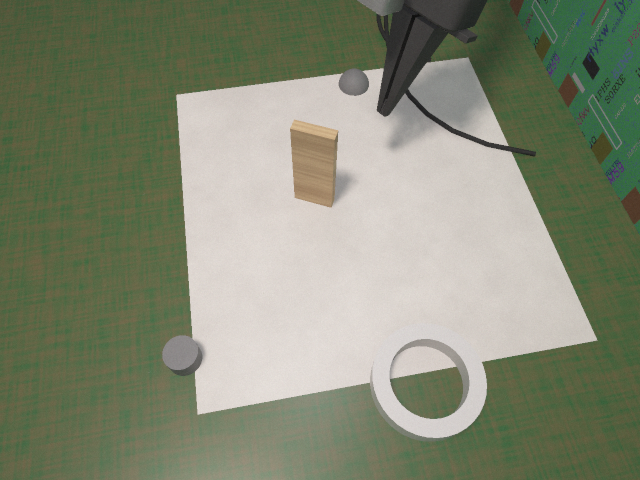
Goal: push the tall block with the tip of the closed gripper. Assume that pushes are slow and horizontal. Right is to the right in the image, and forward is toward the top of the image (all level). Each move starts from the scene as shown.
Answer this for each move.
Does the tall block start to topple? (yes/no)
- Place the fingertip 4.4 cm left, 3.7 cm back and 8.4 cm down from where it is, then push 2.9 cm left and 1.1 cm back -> no
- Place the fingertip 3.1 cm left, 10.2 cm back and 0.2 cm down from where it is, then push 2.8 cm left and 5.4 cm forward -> yes
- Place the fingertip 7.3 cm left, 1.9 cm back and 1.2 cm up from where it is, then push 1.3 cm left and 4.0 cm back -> yes
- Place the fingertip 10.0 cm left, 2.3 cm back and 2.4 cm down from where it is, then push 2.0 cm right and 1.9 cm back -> yes
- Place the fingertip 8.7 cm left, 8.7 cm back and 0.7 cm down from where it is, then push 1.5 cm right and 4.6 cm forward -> yes
